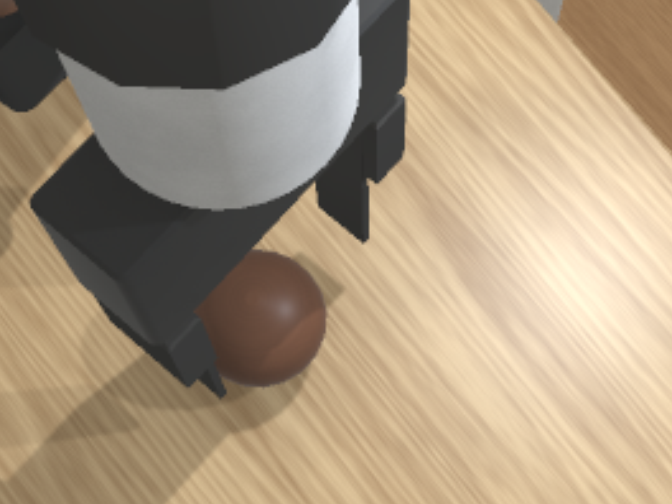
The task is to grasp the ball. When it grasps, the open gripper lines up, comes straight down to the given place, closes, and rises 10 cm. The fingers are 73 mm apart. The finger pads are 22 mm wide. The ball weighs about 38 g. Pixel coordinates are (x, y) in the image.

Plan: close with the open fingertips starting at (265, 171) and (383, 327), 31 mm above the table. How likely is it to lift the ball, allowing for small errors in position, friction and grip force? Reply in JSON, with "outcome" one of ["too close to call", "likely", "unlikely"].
{"outcome": "unlikely"}
